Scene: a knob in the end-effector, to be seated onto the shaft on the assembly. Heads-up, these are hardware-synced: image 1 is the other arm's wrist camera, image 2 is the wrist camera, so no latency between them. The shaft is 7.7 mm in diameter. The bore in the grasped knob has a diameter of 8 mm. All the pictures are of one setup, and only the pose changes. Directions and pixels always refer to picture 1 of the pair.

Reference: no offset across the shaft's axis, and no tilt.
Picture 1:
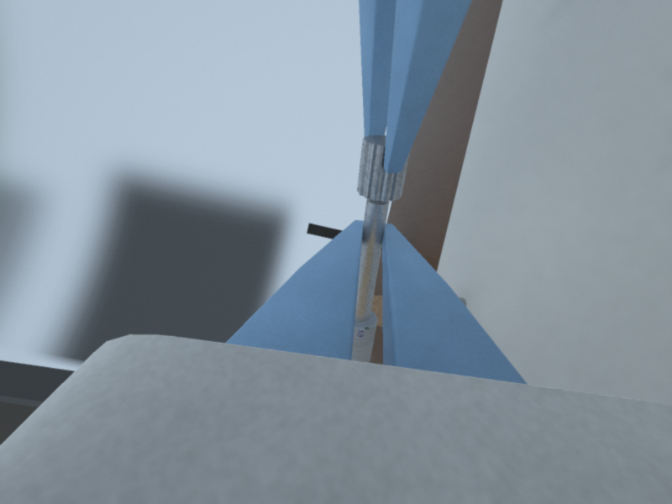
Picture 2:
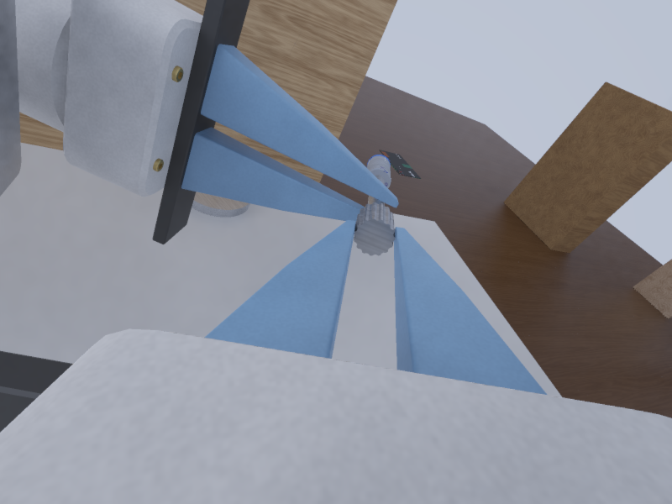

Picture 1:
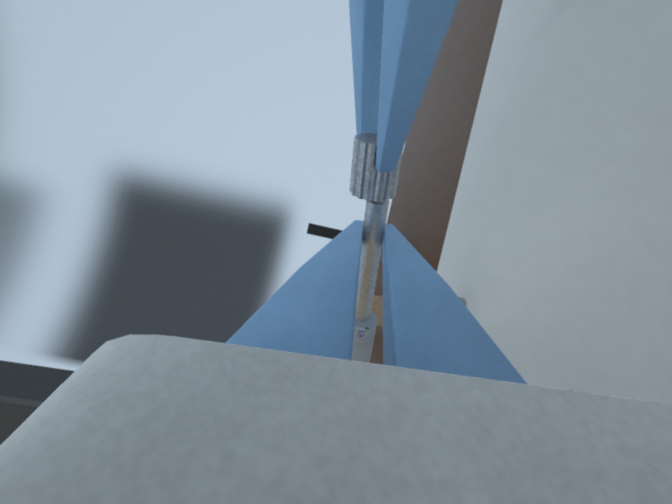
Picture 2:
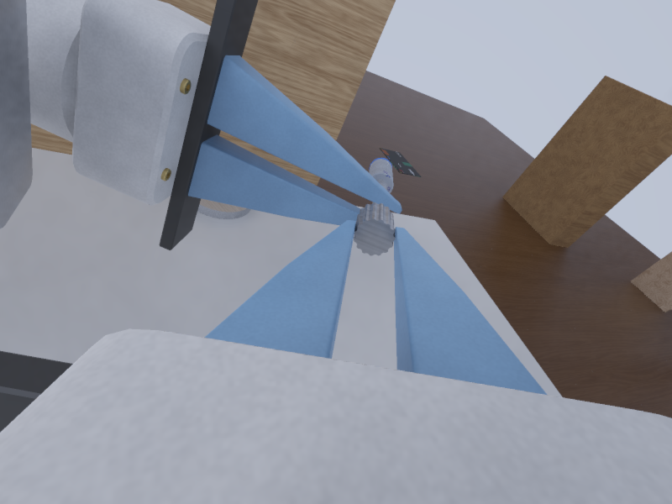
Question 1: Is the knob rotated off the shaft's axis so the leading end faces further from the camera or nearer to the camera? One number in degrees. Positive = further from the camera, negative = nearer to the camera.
1
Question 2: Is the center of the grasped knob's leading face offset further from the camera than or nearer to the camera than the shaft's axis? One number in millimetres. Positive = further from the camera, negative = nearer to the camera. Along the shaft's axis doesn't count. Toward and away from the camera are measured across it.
-3.4
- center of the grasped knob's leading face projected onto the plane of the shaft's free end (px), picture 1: [371, 200]
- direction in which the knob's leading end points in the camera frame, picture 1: [-0.07, 0.85, 0.53]
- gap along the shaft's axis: 2.9 mm

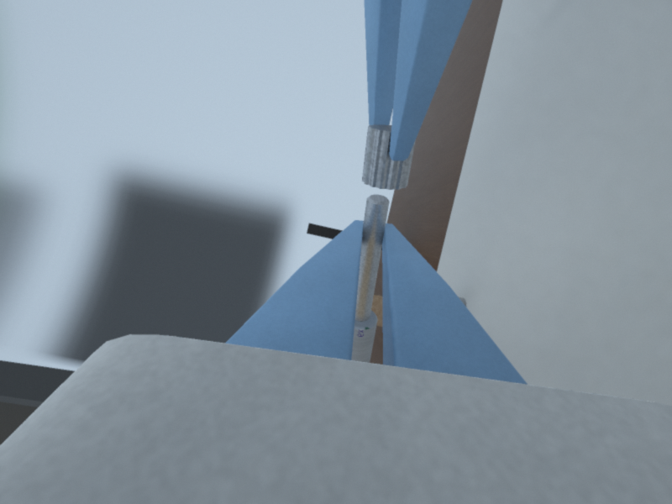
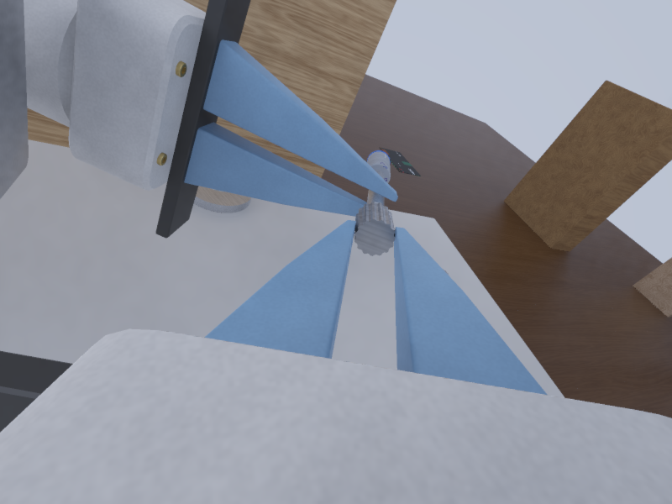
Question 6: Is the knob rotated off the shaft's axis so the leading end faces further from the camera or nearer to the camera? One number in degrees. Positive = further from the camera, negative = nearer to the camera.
-3
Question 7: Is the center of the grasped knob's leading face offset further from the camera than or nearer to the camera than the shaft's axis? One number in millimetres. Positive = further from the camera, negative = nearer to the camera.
0.3
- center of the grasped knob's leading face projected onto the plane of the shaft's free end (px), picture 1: [382, 198]
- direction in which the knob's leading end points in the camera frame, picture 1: [-0.08, 0.88, 0.47]
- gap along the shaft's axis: 5.4 mm

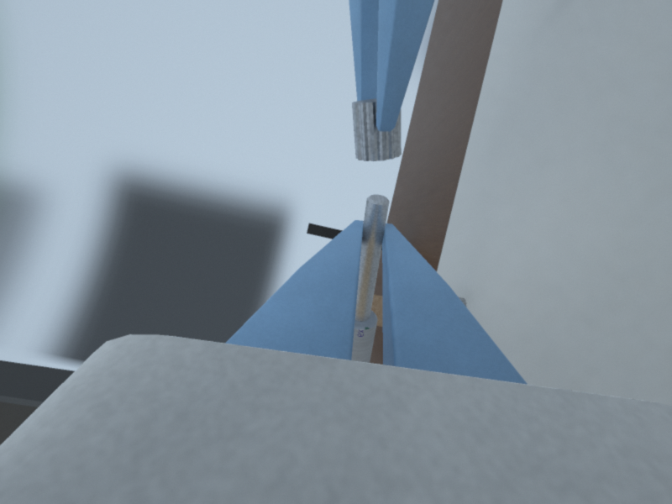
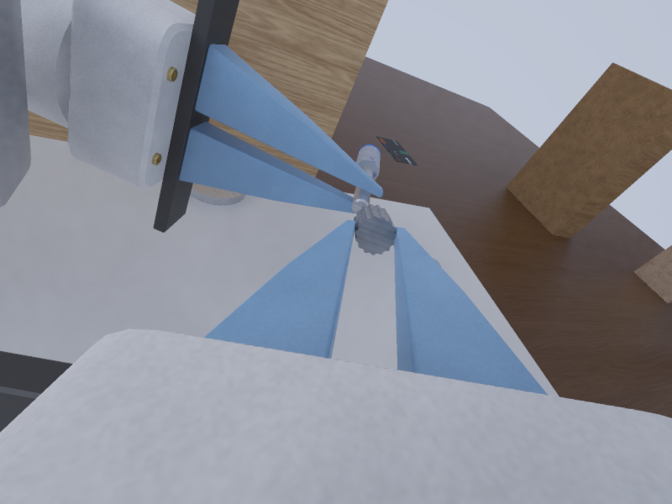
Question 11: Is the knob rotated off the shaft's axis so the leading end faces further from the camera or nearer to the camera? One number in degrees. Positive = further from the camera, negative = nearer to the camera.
-3
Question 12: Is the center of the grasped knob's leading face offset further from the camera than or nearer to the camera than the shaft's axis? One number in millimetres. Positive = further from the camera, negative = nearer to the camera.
5.2
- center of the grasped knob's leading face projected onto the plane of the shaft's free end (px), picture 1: [373, 191]
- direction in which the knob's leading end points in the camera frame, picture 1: [0.10, 0.88, 0.46]
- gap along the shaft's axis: 12.5 mm
